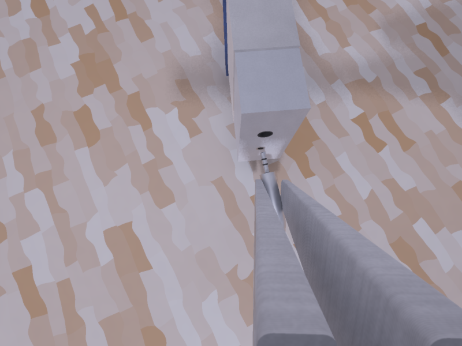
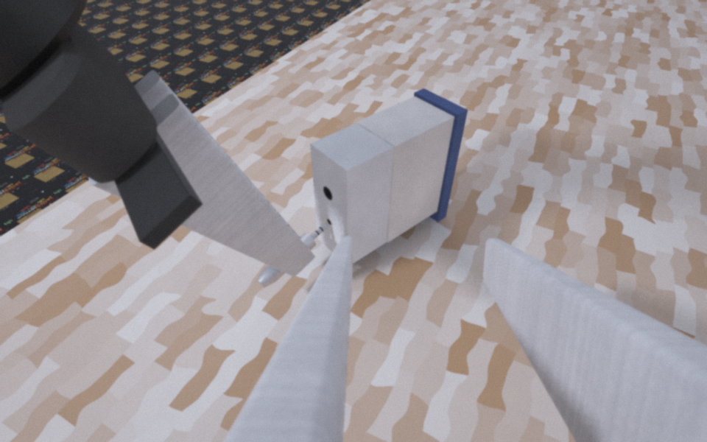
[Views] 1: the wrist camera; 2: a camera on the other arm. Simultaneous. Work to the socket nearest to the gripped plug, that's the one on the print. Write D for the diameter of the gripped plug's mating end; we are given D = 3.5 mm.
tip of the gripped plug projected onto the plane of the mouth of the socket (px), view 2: (330, 222)
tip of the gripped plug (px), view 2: (326, 224)
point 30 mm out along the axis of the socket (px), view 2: (288, 244)
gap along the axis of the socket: 2.9 mm
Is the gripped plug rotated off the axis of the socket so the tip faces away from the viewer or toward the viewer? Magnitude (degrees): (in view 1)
11° toward
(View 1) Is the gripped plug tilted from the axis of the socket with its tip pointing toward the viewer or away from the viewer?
toward
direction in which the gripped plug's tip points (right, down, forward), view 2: [0.68, -0.62, 0.40]
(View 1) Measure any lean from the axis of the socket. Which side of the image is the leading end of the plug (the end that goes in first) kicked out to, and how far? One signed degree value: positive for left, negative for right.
5°
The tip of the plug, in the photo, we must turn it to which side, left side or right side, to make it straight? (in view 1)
right
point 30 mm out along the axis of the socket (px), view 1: (266, 193)
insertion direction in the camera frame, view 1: [-0.09, -0.96, 0.25]
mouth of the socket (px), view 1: (260, 148)
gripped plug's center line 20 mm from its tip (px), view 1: (269, 182)
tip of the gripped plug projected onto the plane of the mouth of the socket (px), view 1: (262, 148)
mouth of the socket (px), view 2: (329, 221)
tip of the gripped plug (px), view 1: (262, 152)
